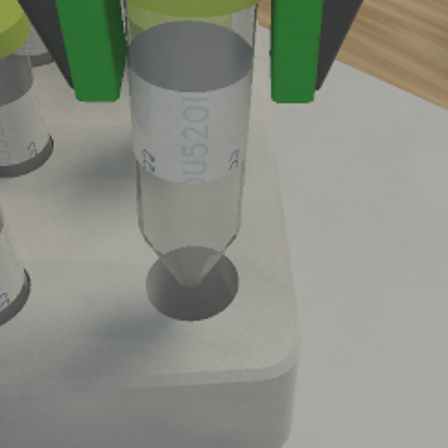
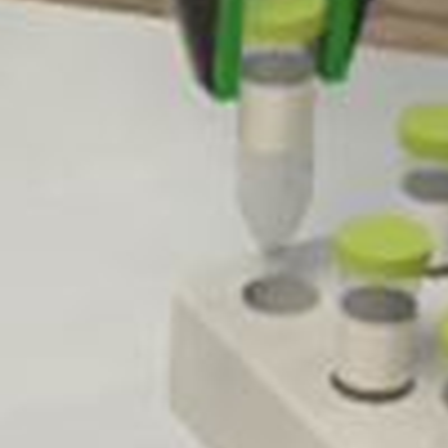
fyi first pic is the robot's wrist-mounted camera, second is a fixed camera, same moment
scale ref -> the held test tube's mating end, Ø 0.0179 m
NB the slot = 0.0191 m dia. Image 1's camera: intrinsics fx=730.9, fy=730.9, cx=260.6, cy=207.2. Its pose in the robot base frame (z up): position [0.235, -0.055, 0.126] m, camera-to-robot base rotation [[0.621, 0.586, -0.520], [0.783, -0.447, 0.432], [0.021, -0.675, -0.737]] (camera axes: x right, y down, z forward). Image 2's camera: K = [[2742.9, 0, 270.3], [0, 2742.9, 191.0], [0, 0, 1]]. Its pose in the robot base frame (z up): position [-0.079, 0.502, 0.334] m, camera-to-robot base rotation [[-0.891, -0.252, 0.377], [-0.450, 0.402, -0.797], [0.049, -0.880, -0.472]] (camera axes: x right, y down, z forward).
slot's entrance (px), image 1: [192, 282]
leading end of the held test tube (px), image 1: [189, 278]
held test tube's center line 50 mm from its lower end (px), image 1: [190, 55]
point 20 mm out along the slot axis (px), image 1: [187, 216]
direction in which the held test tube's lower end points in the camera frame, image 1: [-0.07, 0.70, 0.71]
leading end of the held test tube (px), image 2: [272, 254]
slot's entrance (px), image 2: [280, 295]
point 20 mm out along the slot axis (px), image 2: [285, 222]
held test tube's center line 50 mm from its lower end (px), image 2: [276, 70]
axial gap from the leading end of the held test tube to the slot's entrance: 8.5 mm
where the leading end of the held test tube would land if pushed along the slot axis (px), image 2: [270, 285]
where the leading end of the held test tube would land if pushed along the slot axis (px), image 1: [191, 303]
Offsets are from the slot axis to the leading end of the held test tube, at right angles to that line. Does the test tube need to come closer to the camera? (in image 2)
Yes.
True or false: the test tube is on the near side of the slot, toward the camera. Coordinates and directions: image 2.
False
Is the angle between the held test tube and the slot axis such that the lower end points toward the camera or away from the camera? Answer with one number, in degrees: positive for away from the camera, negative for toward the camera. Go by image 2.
3
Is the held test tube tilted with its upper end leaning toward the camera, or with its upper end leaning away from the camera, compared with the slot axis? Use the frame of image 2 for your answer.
toward
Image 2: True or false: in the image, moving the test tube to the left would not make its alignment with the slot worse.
False
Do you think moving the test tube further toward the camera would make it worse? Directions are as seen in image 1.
Yes
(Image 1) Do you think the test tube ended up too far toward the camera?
Yes
